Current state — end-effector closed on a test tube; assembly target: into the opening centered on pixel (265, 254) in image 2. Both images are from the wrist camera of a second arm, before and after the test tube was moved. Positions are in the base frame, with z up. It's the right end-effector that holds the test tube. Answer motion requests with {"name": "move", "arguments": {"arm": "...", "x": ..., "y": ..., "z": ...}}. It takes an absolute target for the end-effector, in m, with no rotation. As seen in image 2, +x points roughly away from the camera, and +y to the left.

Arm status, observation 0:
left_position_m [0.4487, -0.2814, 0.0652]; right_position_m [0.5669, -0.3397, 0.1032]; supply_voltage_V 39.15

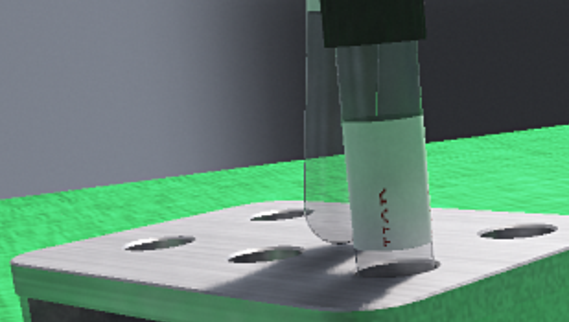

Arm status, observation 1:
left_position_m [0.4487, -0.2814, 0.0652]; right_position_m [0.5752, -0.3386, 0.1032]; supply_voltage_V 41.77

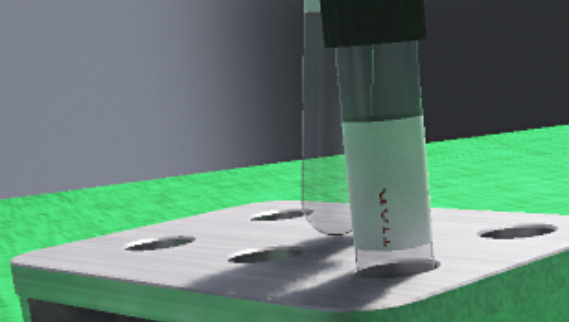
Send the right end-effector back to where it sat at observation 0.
{"name": "move", "arguments": {"arm": "right", "x": 0.5669, "y": -0.3397, "z": 0.1032}}
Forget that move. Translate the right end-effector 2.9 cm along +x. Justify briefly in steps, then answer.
Now at [0.5752, -0.3386, 0.1032]
Move by [0.0290, 0.0000, 0.0000]
x: 0.5752 + 0.0290 = 0.6042
y: -0.3386 + 0.0000 = -0.3386
z: 0.1032 + 0.0000 = 0.1032
=> {"name": "move", "arguments": {"arm": "right", "x": 0.6042, "y": -0.3386, "z": 0.1032}}
